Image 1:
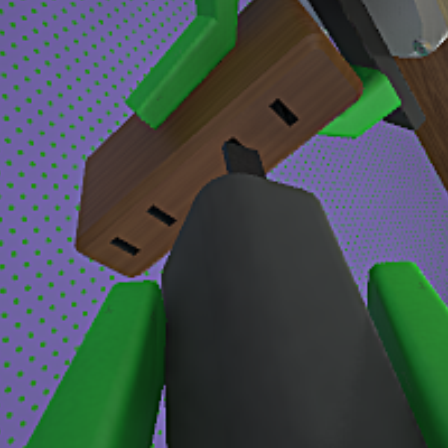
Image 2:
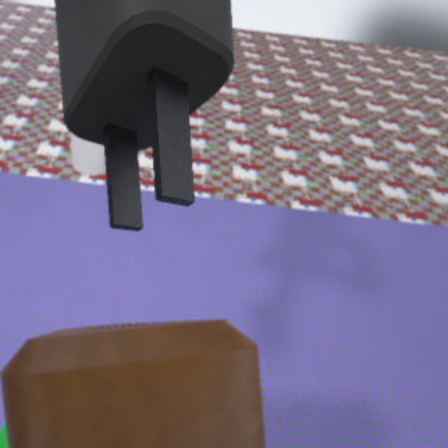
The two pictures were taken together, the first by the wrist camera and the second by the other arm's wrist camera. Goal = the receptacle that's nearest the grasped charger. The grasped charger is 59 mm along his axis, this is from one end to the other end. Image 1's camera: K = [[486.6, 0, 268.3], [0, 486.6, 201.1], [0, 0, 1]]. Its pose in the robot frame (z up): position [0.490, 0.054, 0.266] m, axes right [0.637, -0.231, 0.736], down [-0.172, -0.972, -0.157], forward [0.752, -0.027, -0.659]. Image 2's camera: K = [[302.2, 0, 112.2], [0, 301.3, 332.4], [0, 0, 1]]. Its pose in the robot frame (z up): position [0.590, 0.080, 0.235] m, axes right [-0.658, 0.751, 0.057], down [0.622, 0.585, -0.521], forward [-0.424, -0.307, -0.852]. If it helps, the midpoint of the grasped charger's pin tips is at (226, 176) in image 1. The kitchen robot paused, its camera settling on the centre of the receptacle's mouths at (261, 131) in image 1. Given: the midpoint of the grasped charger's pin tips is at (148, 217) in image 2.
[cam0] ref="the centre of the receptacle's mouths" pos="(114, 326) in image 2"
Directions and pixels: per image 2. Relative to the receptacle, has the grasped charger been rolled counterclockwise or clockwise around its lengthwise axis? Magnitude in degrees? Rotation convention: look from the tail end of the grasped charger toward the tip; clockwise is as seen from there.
counterclockwise, 24.6 degrees

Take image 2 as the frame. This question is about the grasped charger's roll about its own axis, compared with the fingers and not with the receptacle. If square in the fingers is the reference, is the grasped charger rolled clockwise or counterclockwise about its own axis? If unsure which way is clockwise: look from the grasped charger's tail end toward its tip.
clockwise

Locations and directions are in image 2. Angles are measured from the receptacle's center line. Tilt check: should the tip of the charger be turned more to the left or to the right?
right

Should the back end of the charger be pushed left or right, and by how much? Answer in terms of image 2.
Left, 1.5°

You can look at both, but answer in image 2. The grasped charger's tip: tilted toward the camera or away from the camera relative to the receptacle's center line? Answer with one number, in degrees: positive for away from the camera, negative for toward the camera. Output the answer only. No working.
-0.2

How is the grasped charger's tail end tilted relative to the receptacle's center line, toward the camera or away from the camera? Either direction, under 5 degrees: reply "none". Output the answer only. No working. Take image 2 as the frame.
none

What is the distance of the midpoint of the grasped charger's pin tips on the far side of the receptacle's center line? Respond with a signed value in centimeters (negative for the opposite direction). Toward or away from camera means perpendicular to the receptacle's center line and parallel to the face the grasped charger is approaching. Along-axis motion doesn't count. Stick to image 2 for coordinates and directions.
+0.8
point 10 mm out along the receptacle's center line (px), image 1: (271, 158)
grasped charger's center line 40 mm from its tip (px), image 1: (267, 369)
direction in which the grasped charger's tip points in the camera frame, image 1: [-0.19, -0.62, 0.76]
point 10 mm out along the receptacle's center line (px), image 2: (107, 255)
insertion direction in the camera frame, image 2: [0.10, 0.99, 0.04]
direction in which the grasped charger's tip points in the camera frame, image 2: [0.07, 1.00, 0.03]
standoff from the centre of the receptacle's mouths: 1.7 cm
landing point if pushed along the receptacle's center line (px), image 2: (158, 321)
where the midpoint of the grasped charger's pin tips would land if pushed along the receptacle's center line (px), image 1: (214, 127)
